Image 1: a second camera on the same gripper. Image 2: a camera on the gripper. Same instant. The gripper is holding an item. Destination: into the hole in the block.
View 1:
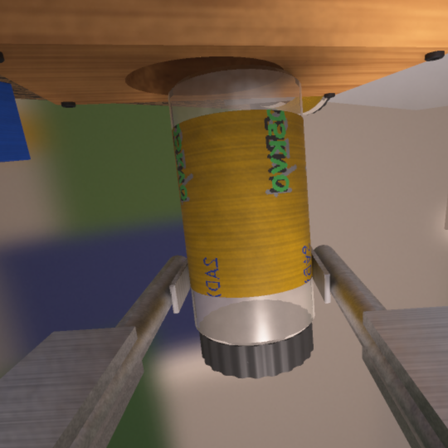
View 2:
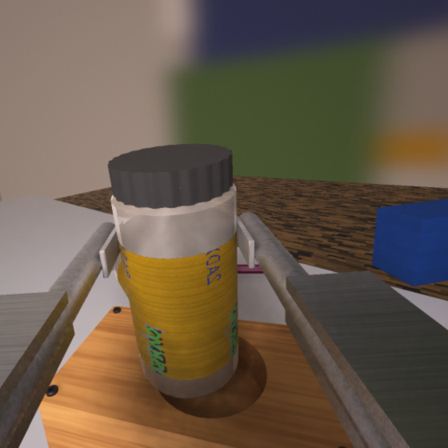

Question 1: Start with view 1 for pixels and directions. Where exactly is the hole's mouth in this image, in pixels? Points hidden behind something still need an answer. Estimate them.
[206, 80]

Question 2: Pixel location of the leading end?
[234, 90]

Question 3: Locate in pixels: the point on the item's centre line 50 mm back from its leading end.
[246, 223]

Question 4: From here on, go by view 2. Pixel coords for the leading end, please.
[189, 354]

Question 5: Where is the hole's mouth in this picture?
[209, 366]

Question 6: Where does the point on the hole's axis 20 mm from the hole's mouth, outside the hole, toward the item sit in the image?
[207, 331]

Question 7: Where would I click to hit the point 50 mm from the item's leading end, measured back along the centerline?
[181, 271]

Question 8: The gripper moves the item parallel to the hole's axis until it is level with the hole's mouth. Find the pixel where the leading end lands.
[189, 359]

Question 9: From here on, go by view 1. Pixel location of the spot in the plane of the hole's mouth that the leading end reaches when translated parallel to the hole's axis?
[233, 81]

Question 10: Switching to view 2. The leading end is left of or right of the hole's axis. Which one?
left

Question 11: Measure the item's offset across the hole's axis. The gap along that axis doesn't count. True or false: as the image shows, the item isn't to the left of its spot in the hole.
False

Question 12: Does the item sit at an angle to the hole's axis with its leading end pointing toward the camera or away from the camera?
away

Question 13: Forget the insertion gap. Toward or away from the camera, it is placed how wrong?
Too far away from the camera

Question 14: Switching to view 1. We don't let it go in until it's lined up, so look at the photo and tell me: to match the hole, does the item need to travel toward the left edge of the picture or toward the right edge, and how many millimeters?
Toward the left edge, 9.7 mm

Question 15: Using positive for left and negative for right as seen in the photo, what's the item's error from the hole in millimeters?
-9.7 mm
